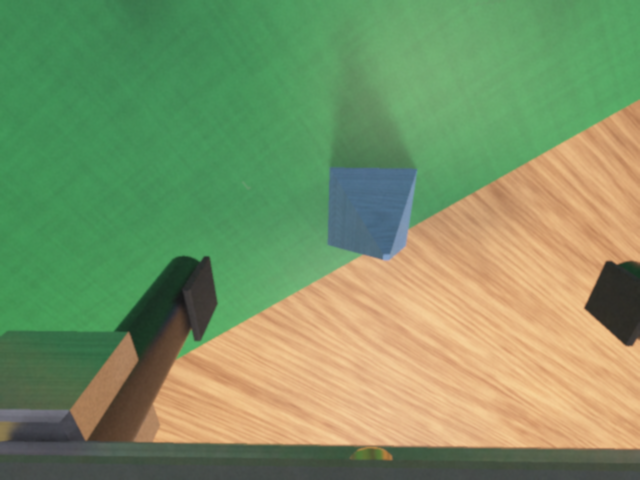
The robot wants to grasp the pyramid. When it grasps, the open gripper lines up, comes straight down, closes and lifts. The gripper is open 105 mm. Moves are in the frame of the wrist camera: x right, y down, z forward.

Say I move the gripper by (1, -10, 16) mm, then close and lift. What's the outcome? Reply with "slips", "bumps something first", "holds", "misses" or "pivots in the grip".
holds
